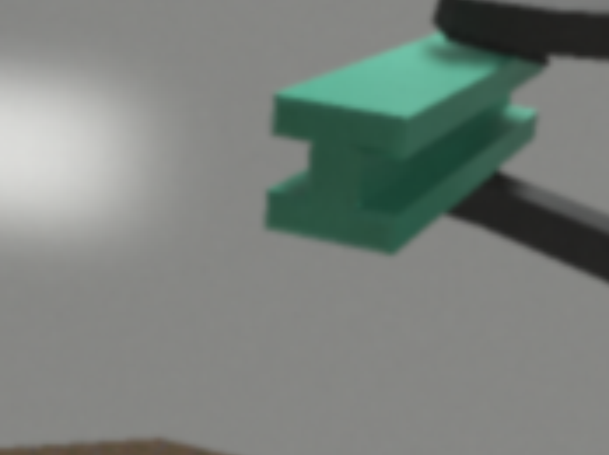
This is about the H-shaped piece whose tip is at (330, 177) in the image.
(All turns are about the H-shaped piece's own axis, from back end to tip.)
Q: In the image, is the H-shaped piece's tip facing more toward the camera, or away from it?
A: Toward
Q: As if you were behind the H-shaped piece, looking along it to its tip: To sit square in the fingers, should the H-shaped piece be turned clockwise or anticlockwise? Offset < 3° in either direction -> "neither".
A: Anticlockwise
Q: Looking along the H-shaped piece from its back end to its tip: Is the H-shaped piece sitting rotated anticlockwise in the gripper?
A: No
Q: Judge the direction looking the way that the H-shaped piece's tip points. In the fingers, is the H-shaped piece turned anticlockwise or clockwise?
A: Clockwise
